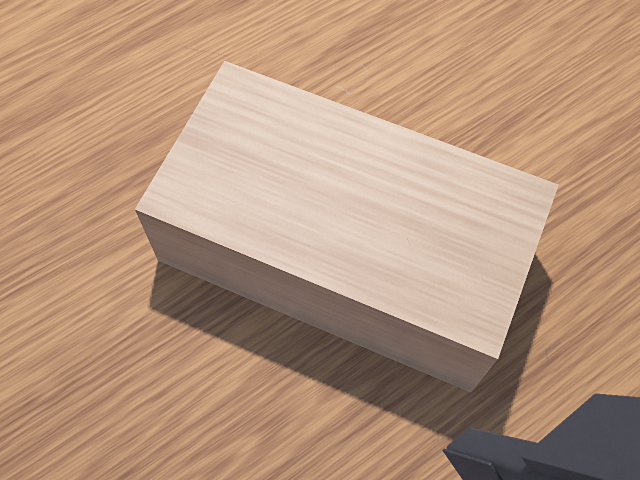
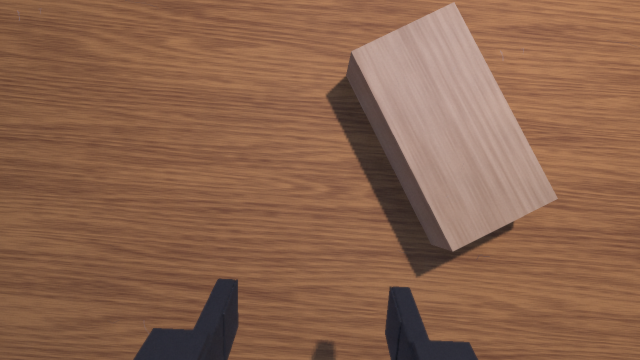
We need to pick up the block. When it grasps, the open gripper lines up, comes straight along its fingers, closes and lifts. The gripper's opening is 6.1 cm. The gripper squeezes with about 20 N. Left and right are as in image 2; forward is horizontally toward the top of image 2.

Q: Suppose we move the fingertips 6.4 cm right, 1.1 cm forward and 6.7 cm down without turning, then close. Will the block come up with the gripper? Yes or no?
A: No

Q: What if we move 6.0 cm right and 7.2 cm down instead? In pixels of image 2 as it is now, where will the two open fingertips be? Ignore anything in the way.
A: [363, 274] and [467, 279]

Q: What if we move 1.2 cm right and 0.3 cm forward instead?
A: [267, 295] and [416, 301]
